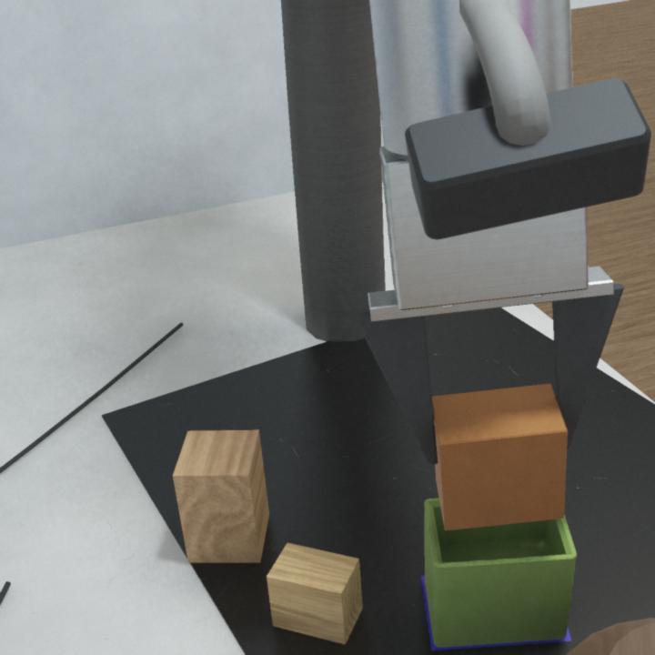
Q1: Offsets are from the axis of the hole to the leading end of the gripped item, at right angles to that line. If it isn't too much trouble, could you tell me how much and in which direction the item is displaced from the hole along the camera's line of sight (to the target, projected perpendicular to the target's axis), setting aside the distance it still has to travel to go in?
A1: 2.0 mm away from the camera
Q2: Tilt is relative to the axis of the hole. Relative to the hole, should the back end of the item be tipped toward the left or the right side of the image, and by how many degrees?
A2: Toward the right side, 3 degrees
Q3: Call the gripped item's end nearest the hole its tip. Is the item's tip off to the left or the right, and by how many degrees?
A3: The right, 3°
